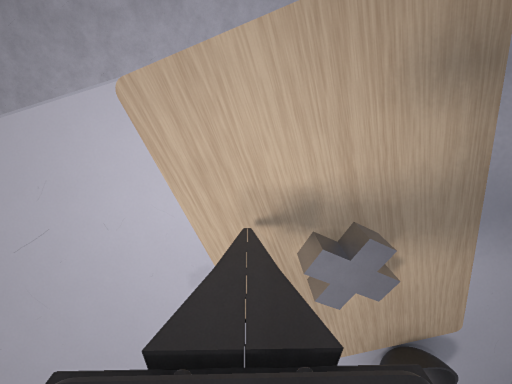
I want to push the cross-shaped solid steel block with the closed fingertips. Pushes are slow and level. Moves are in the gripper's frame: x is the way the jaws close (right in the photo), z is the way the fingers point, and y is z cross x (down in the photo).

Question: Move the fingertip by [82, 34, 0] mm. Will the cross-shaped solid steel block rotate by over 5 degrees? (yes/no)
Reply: no
